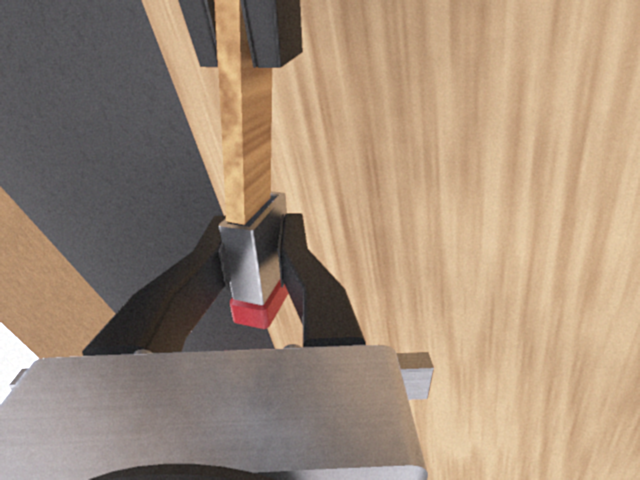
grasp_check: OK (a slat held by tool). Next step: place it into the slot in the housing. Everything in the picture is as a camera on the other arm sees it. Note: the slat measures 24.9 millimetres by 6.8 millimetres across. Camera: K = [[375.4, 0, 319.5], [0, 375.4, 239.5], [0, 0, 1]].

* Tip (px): [250, 208]
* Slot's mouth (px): [254, 208]
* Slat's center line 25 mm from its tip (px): [248, 142]
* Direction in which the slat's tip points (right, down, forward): [-0.08, 0.86, 0.50]
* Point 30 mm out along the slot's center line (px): [244, 129]
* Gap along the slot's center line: 1.7 mm
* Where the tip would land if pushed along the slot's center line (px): [250, 212]
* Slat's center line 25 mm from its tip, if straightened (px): [240, 142]
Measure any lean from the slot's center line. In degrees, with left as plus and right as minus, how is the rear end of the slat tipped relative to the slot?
-6°
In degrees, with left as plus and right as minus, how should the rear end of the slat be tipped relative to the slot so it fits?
+6°
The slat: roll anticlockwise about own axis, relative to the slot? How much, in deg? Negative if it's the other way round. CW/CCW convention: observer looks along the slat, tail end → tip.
2
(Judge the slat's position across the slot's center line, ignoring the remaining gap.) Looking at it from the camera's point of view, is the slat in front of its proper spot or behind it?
front
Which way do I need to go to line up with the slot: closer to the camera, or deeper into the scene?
Deeper into the scene.
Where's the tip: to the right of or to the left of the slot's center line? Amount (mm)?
1.8 mm left
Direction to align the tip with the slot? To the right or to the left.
Right
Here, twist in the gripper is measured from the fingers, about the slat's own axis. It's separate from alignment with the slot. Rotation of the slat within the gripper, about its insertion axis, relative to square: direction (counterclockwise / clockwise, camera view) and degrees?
counterclockwise, 7°
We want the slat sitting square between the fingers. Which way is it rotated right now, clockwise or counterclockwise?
Right now it's rotated counterclockwise, by 7°.
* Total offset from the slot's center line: 3.9 mm
